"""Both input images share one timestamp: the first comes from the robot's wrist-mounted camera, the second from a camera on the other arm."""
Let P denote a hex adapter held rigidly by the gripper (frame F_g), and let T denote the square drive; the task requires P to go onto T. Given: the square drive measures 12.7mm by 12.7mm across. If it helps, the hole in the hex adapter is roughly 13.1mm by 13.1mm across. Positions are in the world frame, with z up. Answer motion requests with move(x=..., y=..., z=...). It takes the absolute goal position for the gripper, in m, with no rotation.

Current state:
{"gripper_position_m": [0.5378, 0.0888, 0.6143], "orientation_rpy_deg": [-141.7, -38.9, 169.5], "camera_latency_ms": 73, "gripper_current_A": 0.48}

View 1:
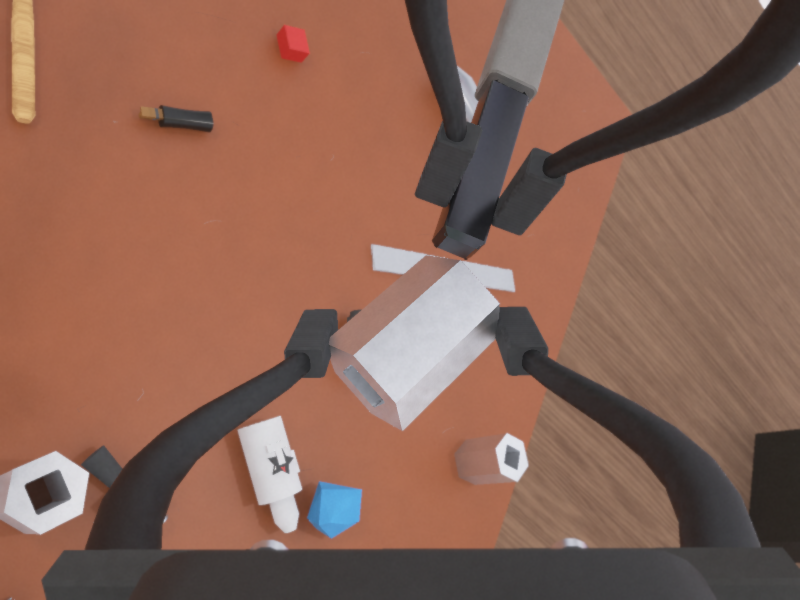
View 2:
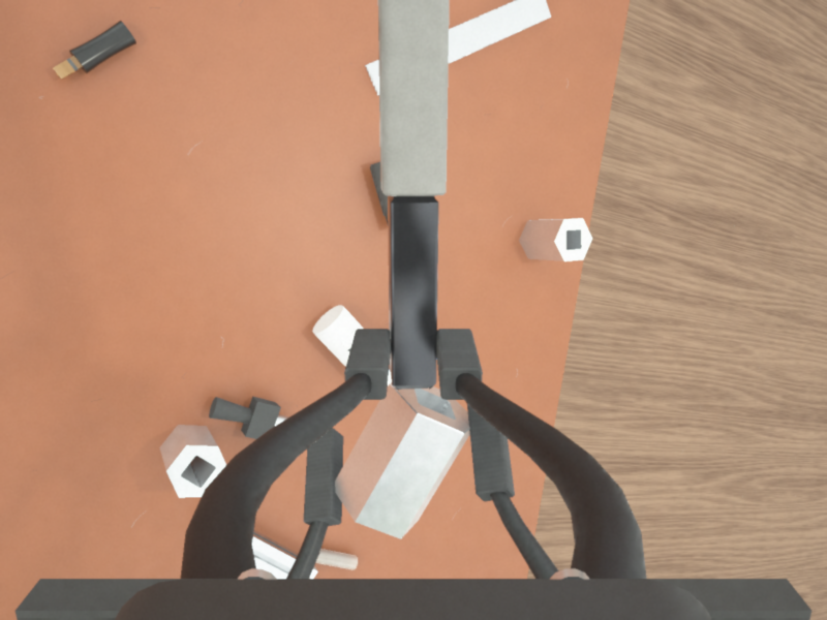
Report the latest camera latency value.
73 ms
